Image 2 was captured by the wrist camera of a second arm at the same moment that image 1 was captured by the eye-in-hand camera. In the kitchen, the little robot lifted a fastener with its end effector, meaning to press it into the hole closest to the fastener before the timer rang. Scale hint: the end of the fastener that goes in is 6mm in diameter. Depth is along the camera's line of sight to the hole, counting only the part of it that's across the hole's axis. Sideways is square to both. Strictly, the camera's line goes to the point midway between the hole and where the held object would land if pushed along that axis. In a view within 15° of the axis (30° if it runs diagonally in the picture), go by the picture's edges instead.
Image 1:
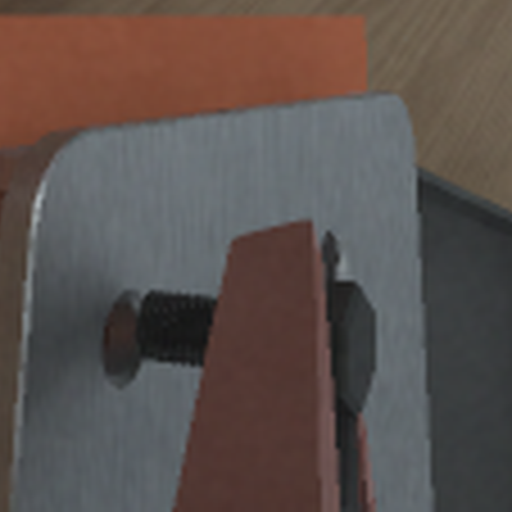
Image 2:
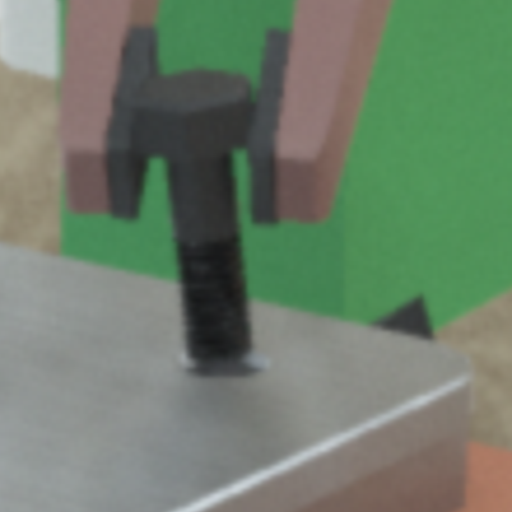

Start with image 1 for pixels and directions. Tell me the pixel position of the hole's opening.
(126, 337)
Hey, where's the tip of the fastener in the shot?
(147, 324)
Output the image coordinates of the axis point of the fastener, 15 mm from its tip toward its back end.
(279, 339)
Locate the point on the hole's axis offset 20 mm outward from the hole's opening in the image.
(295, 355)
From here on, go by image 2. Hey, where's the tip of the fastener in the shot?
(219, 353)
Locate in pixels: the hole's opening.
(222, 362)
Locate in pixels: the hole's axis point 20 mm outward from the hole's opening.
(223, 136)
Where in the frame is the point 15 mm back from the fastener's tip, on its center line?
(202, 187)
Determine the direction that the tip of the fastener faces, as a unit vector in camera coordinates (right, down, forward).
[0.09, 0.89, 0.45]
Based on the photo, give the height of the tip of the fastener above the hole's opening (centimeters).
0.15
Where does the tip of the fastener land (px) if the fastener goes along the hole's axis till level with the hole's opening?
(219, 369)
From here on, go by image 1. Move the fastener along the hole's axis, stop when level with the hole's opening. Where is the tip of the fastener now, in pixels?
(135, 323)
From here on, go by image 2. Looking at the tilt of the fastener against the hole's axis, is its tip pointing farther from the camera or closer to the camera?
farther
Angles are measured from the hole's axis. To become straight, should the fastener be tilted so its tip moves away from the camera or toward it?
It should be tilted so its tip moves toward the camera.
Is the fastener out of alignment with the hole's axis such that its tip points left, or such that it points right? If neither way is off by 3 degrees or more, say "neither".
right
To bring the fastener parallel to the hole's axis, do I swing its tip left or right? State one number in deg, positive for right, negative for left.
-6
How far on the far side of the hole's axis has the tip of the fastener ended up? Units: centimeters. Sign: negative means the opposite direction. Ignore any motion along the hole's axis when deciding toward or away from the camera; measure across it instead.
-0.19
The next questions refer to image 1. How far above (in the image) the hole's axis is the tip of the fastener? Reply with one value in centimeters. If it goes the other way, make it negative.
0.13
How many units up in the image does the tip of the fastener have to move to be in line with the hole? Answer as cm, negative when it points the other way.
-0.13
